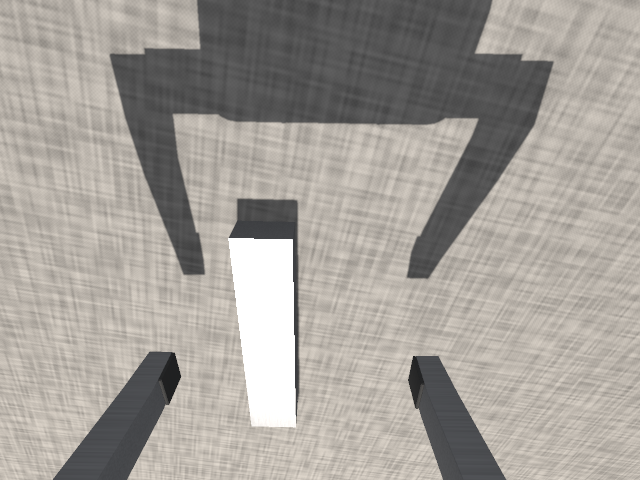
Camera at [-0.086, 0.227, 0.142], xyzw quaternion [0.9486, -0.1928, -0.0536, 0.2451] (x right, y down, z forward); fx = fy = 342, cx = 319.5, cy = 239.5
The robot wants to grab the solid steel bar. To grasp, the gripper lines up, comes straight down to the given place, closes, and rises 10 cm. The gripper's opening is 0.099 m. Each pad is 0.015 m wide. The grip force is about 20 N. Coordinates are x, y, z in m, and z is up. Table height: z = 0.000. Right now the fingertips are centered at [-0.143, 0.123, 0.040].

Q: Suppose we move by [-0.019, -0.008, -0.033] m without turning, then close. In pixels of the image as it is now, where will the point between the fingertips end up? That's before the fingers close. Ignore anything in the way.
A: [273, 335]

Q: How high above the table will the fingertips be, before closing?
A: 0.008 m

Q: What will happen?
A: It's held firmly, and lifts cleanly.

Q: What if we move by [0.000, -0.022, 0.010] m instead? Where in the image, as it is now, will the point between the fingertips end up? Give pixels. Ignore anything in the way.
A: [314, 417]

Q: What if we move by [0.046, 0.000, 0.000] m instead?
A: [397, 335]

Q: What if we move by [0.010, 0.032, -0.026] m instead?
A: [288, 267]

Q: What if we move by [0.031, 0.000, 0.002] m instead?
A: [362, 349]

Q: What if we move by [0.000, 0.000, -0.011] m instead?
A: [296, 346]

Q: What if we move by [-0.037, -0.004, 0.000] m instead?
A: [224, 393]
